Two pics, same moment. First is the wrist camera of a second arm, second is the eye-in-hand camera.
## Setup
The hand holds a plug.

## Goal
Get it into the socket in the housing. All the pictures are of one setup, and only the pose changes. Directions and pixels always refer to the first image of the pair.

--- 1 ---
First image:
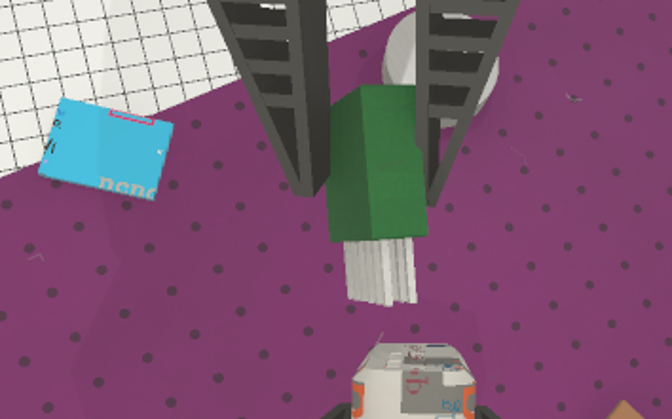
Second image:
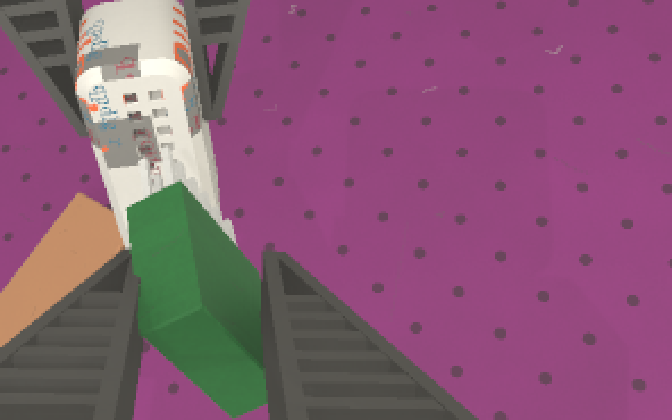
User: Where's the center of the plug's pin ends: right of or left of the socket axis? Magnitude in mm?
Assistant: Left, 4 mm

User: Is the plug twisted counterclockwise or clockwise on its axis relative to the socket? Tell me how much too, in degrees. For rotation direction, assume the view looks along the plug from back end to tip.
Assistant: Counterclockwise, 21°

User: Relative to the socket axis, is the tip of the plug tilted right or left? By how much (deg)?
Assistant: Right, 6°

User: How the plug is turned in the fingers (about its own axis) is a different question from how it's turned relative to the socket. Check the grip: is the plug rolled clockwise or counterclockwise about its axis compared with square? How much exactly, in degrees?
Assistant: Counterclockwise, 30°

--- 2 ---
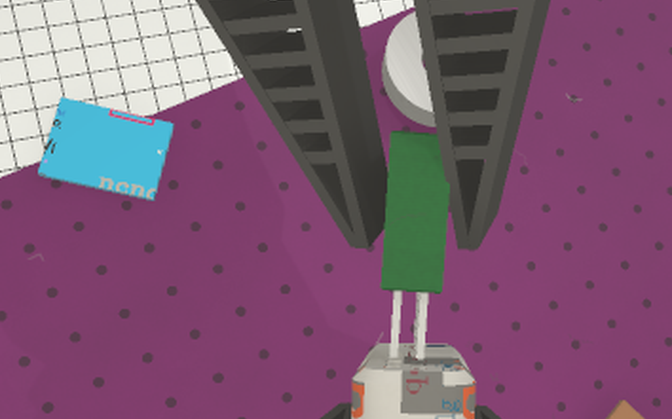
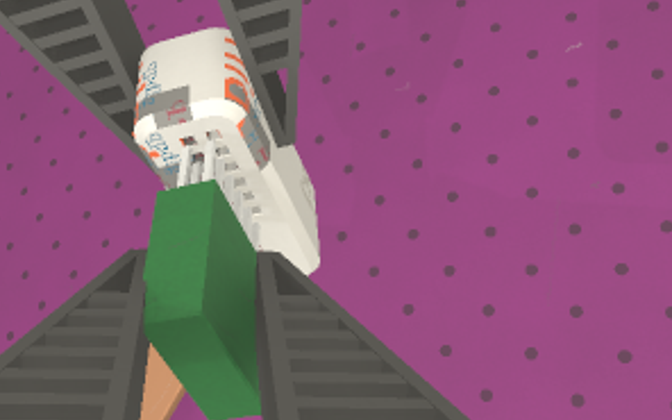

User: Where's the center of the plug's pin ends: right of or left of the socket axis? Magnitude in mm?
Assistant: 0 mm

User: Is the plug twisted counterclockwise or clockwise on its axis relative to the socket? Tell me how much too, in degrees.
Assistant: Counterclockwise, 1°

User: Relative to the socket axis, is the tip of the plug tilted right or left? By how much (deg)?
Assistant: Left, 2°

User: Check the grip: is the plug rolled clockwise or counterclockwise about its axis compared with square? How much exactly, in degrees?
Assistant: Counterclockwise, 23°

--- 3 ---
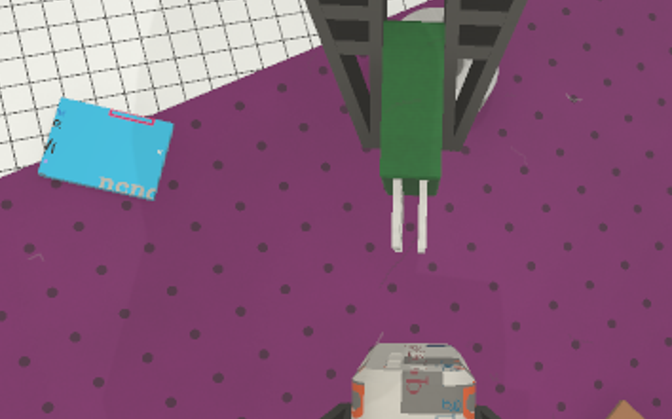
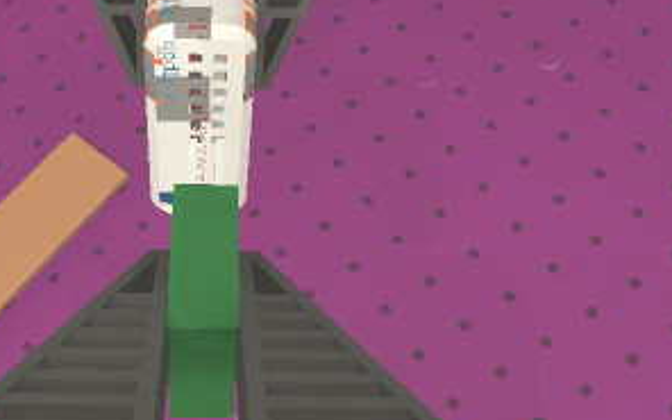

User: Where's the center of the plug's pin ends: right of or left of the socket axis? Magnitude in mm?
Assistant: 0 mm

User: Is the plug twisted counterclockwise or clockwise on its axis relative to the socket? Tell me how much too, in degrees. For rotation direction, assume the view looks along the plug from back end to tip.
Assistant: 0°

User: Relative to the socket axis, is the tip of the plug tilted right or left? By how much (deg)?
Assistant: 0°

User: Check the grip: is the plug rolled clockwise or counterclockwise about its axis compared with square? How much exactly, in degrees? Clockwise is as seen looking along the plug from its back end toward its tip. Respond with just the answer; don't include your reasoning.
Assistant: 0°
